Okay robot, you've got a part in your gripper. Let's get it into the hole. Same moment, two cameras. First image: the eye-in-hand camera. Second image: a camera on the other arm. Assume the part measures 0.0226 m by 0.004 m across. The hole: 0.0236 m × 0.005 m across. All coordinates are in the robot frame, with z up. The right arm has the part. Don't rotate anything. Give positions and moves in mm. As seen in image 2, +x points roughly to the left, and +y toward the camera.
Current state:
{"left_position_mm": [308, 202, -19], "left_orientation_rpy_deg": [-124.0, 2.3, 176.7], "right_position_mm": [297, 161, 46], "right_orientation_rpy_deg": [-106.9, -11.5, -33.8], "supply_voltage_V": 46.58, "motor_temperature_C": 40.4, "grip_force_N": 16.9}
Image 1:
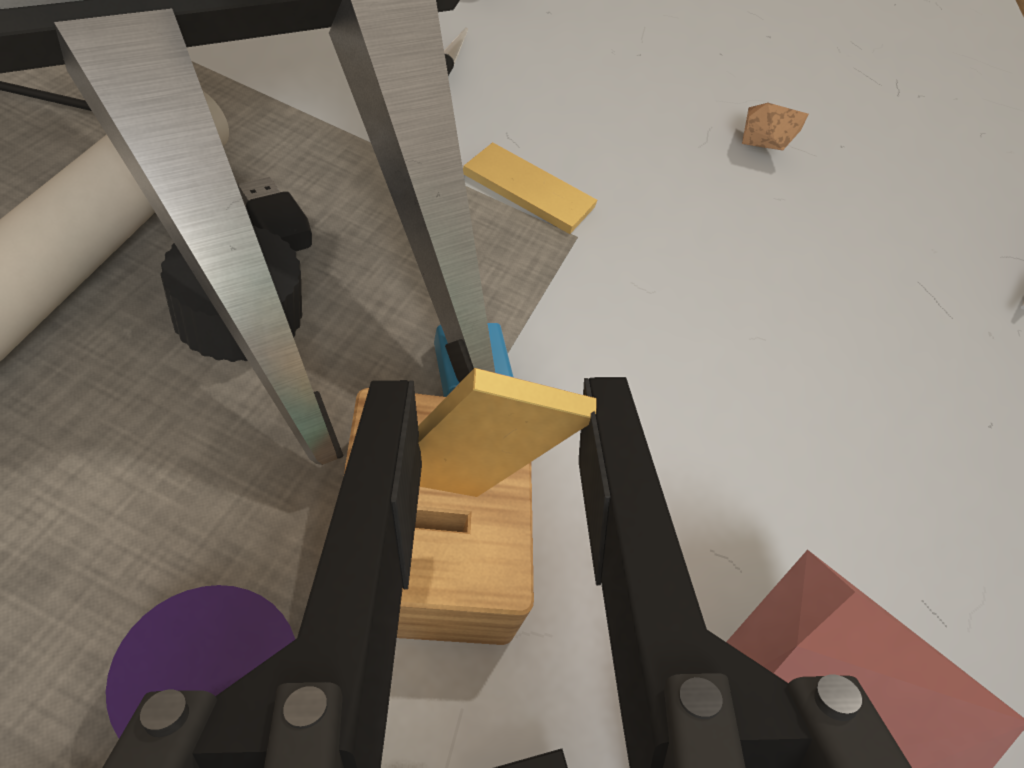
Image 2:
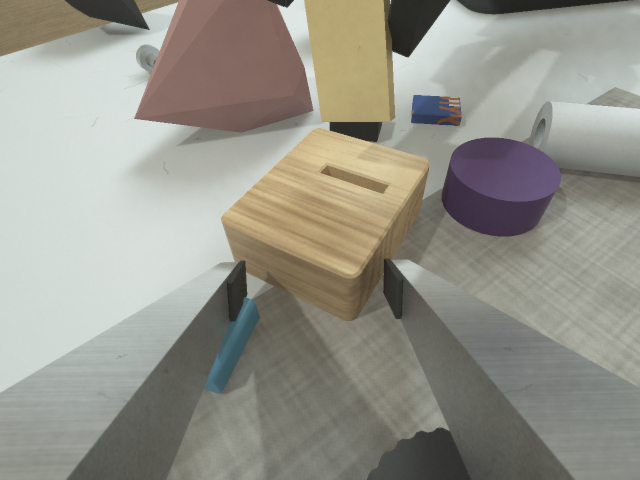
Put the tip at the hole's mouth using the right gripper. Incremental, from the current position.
[1, 1, -21]

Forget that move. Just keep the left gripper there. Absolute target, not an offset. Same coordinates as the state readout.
[308, 202, -19]

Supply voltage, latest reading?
46.58 V
